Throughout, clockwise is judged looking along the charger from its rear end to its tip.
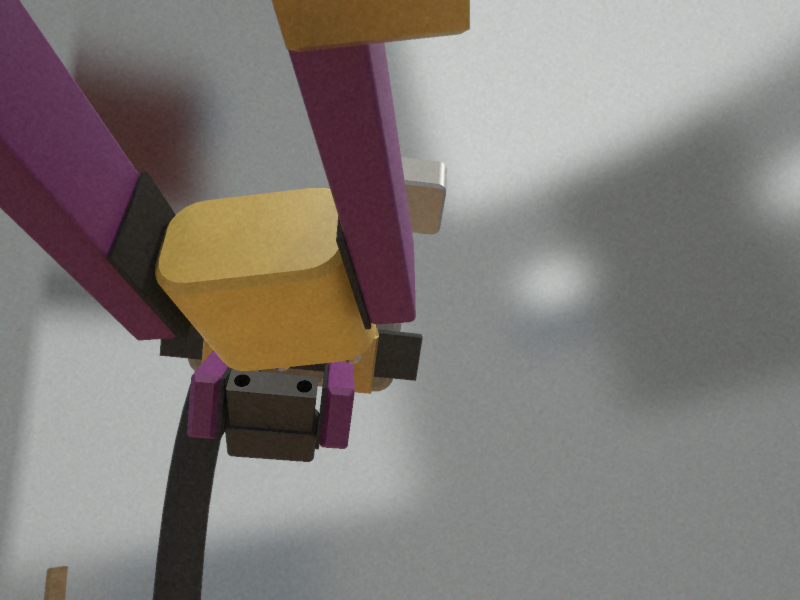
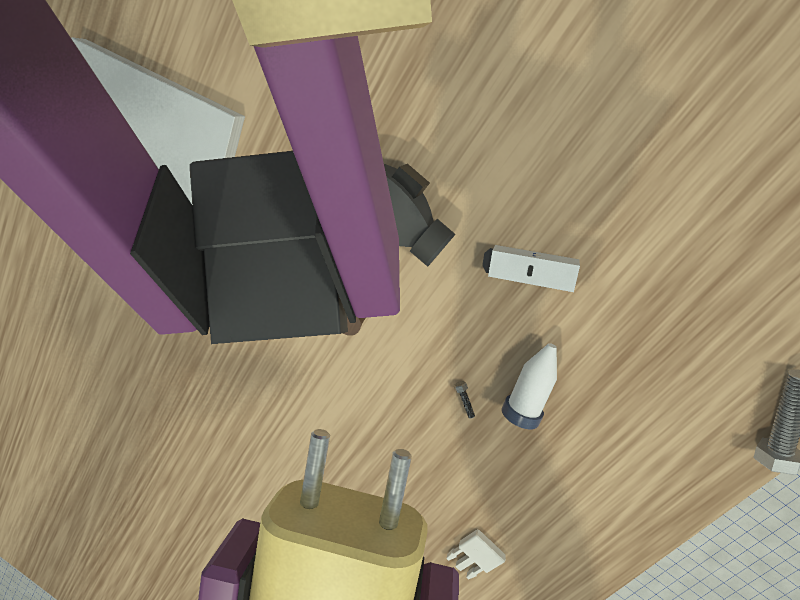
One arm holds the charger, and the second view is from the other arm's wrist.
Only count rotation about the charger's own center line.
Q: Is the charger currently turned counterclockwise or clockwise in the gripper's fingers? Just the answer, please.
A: counterclockwise
